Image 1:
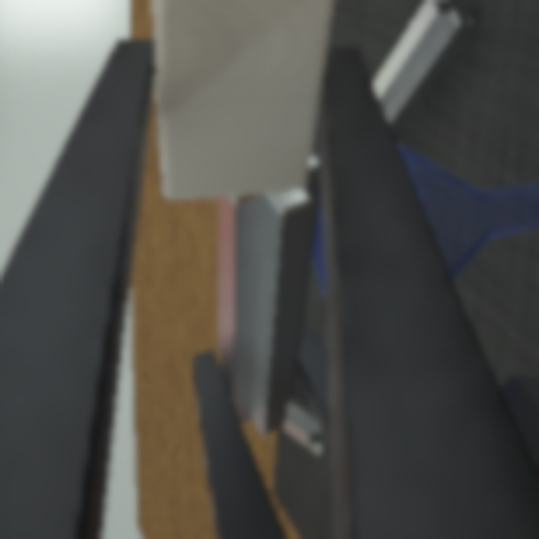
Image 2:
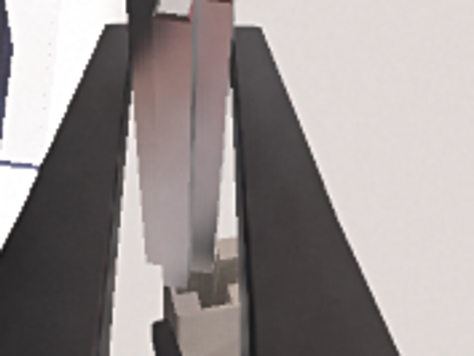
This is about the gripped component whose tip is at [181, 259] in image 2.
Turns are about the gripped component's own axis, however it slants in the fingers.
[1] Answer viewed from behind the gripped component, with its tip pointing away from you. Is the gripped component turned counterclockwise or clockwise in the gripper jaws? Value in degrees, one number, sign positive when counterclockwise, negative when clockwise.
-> -9
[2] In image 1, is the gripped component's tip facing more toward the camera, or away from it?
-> Toward
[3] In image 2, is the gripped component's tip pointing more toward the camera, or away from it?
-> Away
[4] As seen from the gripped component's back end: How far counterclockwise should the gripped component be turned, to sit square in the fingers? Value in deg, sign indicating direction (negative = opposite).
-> 9
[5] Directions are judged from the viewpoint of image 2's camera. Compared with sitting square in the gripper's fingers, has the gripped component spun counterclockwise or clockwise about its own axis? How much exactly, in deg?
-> Clockwise, 9 degrees
